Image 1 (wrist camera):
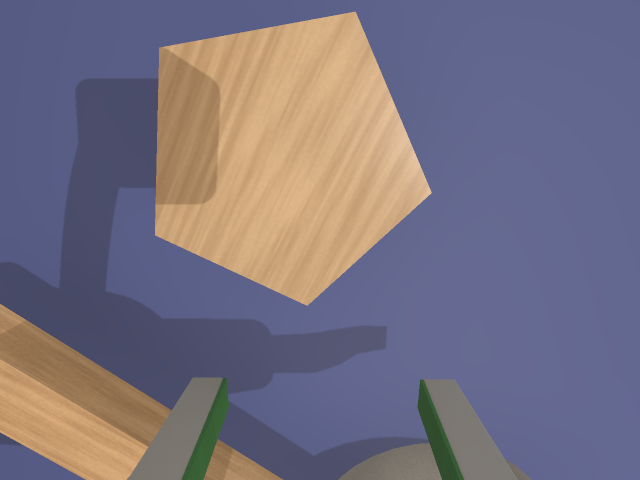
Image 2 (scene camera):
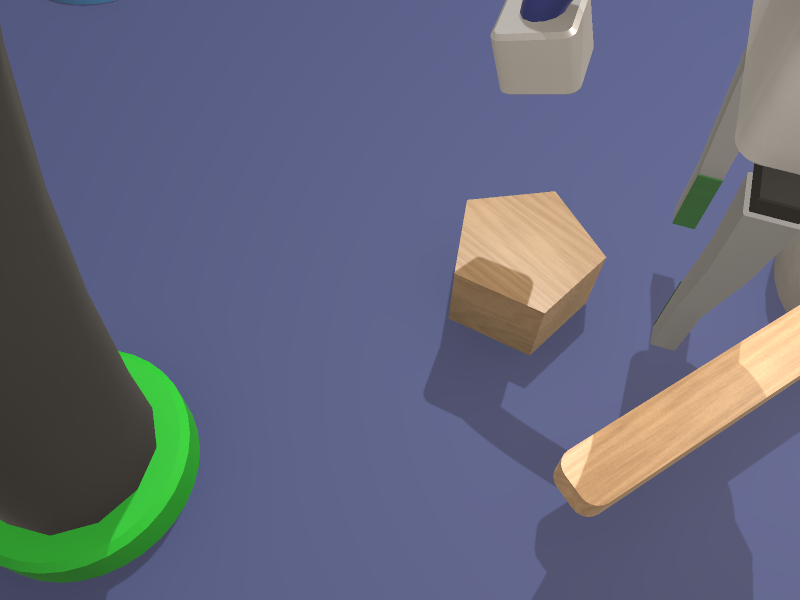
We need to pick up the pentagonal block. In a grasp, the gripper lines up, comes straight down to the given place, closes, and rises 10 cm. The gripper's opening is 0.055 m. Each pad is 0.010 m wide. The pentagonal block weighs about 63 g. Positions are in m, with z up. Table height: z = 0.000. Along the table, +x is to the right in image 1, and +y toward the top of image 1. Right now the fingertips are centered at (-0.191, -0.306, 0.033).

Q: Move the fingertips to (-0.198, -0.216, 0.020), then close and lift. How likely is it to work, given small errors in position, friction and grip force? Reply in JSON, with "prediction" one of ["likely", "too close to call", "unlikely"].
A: {"prediction": "too close to call"}
